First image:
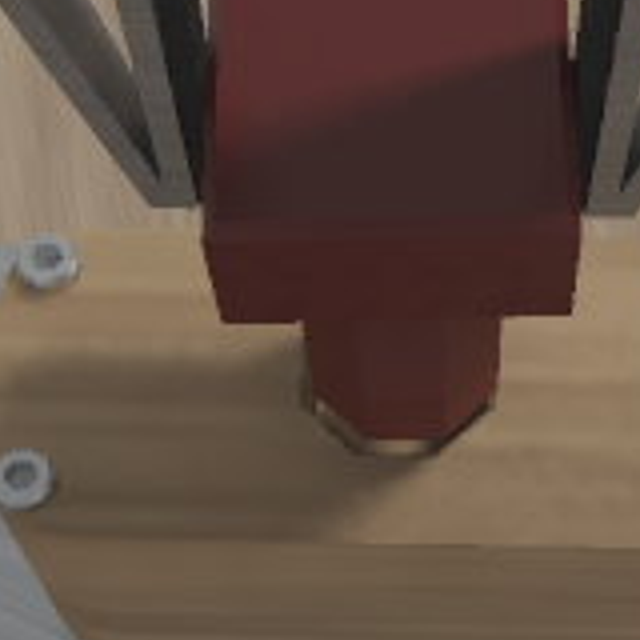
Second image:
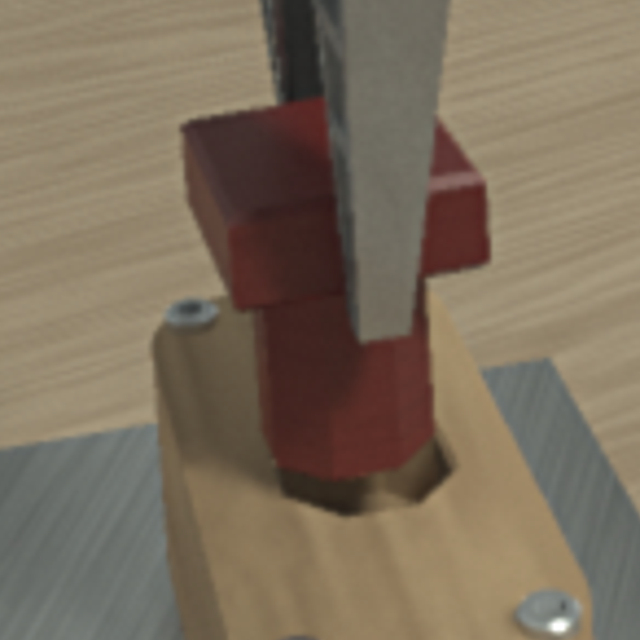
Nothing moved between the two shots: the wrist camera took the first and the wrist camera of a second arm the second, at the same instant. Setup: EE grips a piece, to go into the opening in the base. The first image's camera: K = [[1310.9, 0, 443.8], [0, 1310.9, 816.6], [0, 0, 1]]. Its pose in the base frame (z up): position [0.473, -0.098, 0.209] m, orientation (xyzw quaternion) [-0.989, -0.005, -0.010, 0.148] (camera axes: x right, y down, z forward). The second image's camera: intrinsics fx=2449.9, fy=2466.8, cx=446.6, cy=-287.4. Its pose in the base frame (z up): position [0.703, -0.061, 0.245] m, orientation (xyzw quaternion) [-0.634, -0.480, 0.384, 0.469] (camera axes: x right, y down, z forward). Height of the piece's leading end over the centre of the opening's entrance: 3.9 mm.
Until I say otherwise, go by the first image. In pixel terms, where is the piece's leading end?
(405, 361)

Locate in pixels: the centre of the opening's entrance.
(398, 371)

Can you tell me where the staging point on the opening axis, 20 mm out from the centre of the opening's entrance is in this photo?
(396, 227)

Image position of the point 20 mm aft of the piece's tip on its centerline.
(396, 212)

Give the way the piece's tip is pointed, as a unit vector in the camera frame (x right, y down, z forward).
[0.01, 0.28, 0.96]

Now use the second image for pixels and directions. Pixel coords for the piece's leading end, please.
(348, 435)

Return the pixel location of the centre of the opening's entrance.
(364, 461)

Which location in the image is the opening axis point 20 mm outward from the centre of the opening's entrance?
(355, 295)

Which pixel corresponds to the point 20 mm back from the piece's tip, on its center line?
(336, 265)

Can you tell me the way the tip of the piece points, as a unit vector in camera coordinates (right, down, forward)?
[0.06, 0.97, 0.24]

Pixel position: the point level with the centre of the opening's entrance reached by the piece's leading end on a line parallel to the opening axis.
(350, 468)

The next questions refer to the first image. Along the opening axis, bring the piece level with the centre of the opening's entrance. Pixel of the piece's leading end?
(405, 386)

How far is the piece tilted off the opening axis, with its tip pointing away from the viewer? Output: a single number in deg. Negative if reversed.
1

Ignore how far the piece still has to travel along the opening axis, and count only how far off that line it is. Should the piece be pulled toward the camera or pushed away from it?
pushed

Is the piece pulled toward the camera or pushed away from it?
pulled

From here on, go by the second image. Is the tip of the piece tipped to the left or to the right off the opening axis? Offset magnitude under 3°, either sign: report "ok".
ok
